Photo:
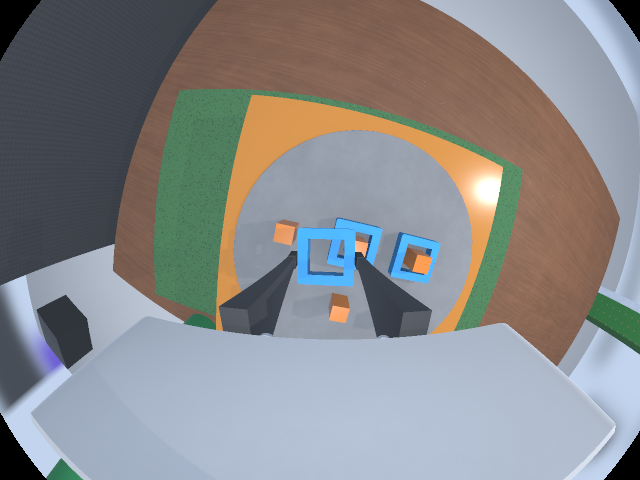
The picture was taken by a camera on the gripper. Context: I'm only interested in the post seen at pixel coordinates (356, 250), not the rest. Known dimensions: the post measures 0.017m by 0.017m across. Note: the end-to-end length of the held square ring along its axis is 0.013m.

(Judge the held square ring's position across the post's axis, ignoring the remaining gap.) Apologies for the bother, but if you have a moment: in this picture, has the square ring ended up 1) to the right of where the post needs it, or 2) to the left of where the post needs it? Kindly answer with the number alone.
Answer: 2
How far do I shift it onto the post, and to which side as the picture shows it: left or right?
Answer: 26.5 mm to the right
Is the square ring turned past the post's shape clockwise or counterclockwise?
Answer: counterclockwise
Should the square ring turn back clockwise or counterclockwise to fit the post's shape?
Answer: clockwise
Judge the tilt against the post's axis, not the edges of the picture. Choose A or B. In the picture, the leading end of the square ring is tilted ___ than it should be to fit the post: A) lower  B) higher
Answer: A
